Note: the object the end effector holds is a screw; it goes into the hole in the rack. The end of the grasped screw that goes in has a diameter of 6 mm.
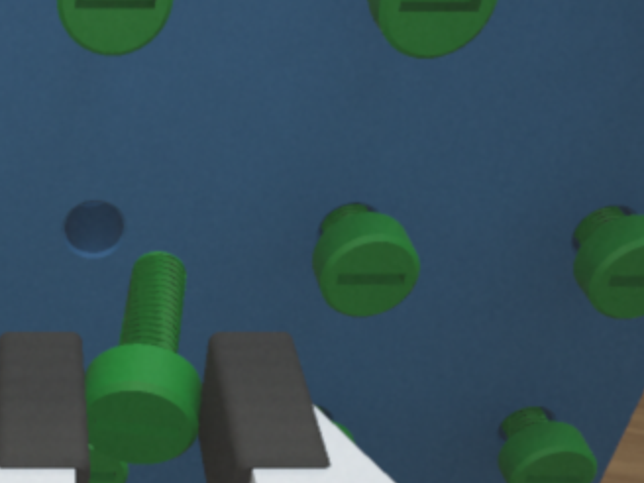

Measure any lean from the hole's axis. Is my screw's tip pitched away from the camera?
No.

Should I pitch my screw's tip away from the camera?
Yes.

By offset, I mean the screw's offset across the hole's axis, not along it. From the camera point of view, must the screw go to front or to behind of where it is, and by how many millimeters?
To behind, 4.7 mm

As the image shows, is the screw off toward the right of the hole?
Yes

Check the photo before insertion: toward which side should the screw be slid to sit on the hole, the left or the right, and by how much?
The left, 6.7 mm

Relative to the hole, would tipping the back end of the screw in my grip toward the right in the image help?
Yes
